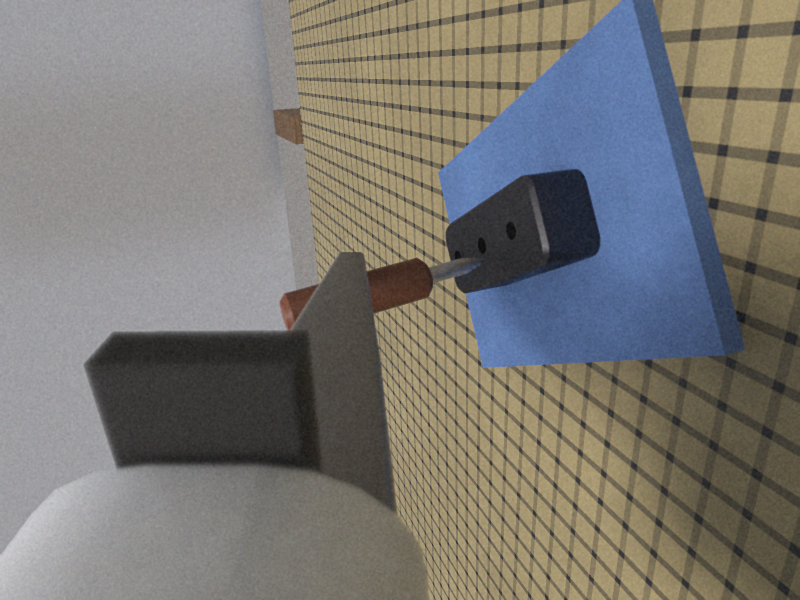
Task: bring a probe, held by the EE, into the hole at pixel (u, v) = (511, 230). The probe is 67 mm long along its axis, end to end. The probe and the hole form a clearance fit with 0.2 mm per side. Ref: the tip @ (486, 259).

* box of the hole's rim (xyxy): [506, 221, 516, 240]
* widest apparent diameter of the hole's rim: 19 px
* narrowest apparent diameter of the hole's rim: 10 px
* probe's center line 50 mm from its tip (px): (340, 300)
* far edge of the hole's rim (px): (506, 231)
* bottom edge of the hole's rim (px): (512, 240)
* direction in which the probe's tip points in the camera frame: [0.92, -0.27, 0.28]
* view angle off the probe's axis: 65°
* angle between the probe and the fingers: 68°
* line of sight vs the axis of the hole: 59°
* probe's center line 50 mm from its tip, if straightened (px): (338, 286)
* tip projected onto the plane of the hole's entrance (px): (491, 258)
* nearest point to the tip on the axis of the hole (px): (504, 231)
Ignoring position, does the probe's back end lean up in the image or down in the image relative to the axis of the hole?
down
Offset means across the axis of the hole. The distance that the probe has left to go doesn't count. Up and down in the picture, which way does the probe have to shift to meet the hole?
Up
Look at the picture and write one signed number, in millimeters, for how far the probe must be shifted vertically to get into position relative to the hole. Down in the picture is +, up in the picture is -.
-7.6 mm
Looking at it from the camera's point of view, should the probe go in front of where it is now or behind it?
front
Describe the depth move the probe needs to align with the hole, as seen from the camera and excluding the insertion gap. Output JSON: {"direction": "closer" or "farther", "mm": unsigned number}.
{"direction": "closer", "mm": 14.3}
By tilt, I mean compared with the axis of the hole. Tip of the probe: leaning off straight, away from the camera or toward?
Toward
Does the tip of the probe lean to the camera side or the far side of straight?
It leans to the camera side, by 3°.
